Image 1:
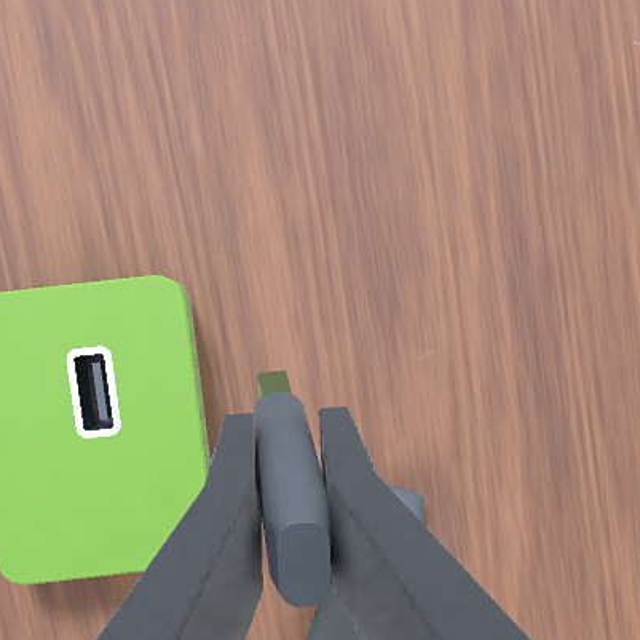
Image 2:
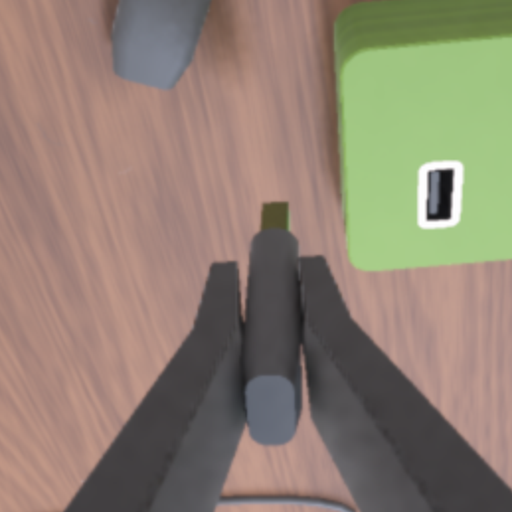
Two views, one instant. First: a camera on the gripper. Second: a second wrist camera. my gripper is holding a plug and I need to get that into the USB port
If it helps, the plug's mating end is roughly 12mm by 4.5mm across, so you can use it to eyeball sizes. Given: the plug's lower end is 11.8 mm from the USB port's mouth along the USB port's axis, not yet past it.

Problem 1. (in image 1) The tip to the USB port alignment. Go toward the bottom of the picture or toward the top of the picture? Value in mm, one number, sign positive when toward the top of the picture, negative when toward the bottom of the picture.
1.5
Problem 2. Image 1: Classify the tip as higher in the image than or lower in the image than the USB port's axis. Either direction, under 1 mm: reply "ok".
Lower
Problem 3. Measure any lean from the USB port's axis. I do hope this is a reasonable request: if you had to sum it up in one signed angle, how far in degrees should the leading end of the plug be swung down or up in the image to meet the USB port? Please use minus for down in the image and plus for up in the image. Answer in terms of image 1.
-16°
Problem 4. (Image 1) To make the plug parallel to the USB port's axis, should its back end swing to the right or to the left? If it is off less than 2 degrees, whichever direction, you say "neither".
Left
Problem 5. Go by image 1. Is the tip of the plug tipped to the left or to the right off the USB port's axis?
Left
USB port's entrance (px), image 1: (93, 392)
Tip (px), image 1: (274, 407)
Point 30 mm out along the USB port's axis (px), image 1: (59, 408)
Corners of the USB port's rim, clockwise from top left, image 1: (73, 356), (104, 352), (114, 428), (83, 431)
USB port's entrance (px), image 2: (439, 195)
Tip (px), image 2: (276, 233)
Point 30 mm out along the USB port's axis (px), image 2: (468, 316)
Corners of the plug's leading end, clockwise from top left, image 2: (261, 201), (288, 200), (291, 264), (265, 265)
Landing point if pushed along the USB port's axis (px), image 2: (274, 189)
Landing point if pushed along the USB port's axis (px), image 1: (273, 401)
